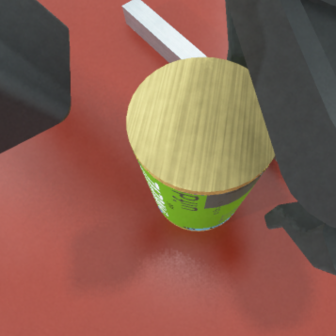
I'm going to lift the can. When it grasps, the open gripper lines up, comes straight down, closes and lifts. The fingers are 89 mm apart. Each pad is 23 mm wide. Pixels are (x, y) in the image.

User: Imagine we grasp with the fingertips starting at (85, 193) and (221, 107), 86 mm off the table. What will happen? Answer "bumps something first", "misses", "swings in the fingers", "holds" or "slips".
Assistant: bumps something first
